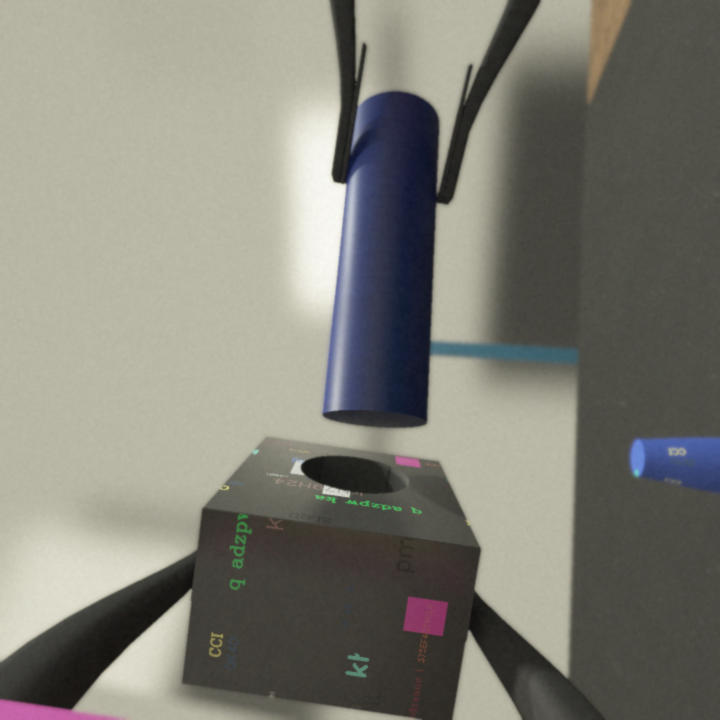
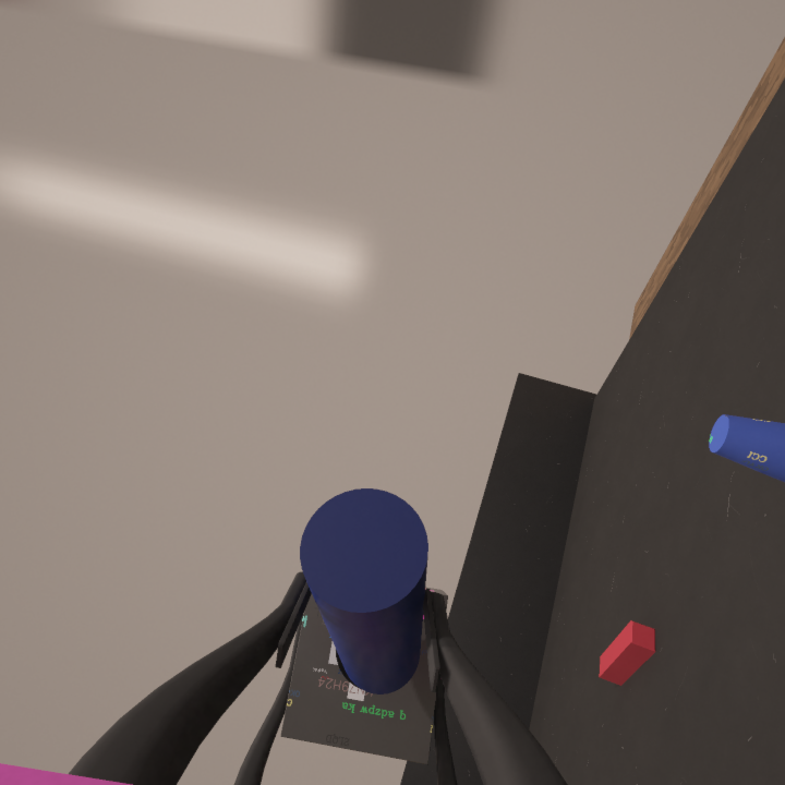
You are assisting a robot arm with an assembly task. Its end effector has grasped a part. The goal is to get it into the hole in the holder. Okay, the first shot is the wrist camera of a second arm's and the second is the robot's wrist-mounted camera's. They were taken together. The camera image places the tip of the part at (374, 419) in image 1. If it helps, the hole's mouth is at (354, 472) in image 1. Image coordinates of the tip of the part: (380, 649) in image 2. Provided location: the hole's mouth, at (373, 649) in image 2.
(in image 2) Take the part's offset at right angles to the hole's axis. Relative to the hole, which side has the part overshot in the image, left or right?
Right
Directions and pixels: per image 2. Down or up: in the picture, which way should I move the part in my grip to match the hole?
down
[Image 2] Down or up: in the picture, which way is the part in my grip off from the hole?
up
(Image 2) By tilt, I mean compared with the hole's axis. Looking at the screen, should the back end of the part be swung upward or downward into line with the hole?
downward
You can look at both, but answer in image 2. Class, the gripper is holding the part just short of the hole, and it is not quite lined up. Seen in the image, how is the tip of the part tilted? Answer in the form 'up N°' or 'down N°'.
down 21°
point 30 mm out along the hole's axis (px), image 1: (373, 345)
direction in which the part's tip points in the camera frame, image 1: [-0.08, 0.96, -0.27]
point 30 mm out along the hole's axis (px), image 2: (367, 666)
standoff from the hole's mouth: 12.5 mm
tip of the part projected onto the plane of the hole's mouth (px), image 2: (382, 643)
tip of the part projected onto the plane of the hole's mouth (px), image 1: (366, 471)
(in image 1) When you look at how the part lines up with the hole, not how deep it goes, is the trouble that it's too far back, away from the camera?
Yes
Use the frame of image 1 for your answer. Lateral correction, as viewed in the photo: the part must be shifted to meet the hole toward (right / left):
Left
